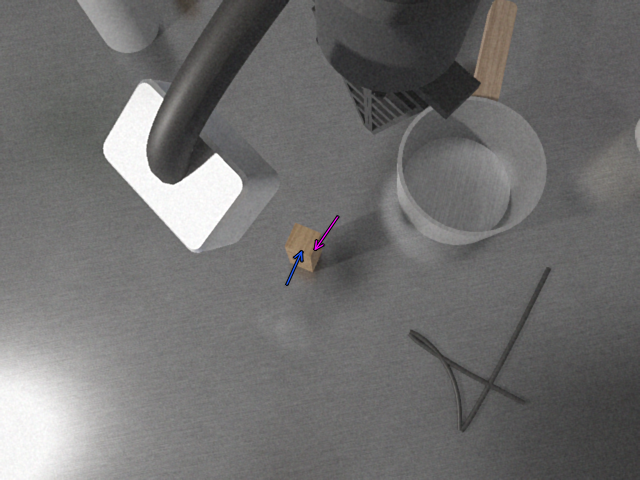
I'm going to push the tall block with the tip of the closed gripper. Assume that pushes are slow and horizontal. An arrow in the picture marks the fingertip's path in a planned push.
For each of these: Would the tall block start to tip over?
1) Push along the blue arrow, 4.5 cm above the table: Yes.
